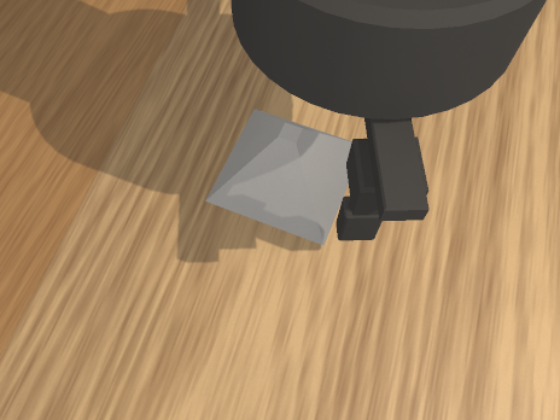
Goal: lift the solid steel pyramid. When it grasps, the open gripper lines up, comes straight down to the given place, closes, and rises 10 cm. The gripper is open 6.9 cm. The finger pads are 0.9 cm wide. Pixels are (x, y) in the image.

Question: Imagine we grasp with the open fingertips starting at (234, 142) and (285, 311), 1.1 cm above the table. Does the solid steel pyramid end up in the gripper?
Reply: No.
